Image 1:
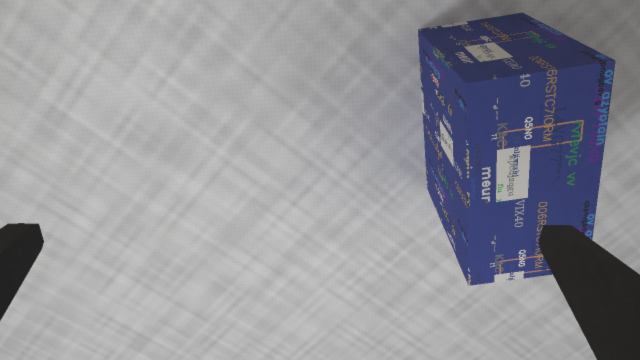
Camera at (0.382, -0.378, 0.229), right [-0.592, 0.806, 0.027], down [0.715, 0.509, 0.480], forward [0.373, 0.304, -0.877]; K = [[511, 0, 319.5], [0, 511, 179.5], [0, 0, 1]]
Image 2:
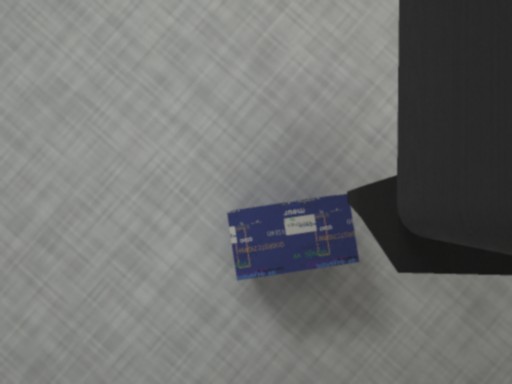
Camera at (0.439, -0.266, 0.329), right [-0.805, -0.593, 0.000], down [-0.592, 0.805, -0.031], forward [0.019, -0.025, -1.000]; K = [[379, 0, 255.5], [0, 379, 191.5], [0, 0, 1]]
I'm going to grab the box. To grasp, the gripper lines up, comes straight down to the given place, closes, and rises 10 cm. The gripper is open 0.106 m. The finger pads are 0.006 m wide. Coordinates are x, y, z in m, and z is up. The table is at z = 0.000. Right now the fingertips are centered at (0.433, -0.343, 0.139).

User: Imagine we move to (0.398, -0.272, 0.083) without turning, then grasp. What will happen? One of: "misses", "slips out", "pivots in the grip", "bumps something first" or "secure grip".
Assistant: misses

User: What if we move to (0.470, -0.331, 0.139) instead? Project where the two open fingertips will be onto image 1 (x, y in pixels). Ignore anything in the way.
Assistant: (30, 358) and (462, 356)

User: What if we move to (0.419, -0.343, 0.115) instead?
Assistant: (109, 136) and (544, 139)

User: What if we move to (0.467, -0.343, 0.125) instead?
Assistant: (13, 291) and (423, 290)

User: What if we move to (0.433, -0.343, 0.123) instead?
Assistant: (71, 194) and (514, 196)

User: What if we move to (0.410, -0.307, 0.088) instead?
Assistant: (264, 141) and (610, 144)

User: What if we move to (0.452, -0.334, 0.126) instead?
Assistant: (69, 271) and (489, 271)
